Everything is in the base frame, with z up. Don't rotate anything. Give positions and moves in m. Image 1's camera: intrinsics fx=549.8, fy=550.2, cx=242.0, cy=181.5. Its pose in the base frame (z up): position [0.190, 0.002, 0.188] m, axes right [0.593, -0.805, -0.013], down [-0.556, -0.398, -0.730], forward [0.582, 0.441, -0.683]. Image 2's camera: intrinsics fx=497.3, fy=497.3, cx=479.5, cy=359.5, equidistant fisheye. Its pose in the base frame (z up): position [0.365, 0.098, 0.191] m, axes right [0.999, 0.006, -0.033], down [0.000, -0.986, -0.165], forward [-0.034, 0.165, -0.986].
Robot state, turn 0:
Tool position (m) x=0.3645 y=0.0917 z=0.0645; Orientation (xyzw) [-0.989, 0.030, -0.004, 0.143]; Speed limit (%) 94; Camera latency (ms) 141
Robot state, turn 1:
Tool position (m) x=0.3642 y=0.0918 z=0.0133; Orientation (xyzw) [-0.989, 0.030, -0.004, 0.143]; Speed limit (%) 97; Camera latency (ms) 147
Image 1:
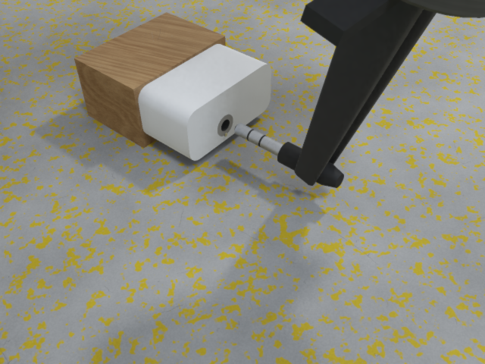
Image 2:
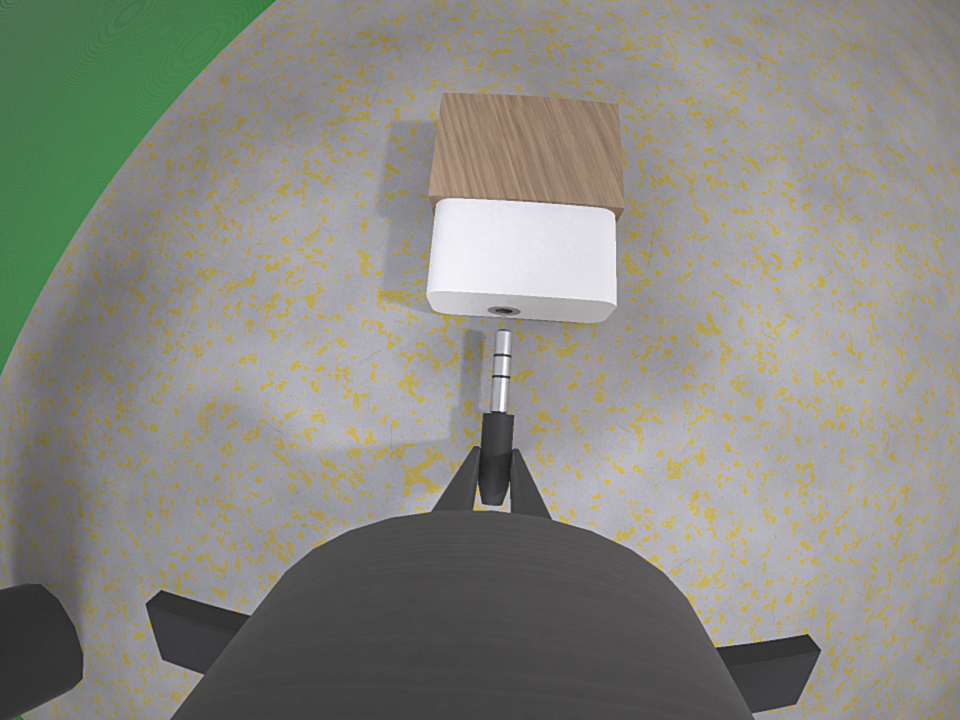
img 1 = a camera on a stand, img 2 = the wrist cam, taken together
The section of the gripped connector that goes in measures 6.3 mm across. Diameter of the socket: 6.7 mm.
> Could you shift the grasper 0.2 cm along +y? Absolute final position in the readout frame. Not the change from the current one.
x=0.3642 y=0.0938 z=0.0133
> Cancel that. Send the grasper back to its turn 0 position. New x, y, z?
x=0.3645 y=0.0917 z=0.0645
